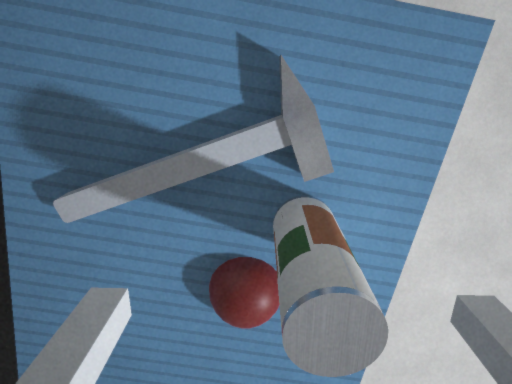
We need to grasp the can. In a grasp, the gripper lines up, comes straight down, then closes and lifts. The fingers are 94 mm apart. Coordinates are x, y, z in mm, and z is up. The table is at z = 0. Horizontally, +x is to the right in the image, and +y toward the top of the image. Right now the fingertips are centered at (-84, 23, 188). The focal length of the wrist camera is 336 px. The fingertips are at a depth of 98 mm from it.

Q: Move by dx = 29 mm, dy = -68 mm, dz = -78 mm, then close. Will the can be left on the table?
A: No

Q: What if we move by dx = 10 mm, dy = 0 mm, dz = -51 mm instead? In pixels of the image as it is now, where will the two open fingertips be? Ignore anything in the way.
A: (195, 226) and (412, 230)

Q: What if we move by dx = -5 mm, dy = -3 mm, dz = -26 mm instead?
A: (142, 262) and (398, 267)

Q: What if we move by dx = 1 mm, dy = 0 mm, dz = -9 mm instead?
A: (143, 283) and (441, 289)
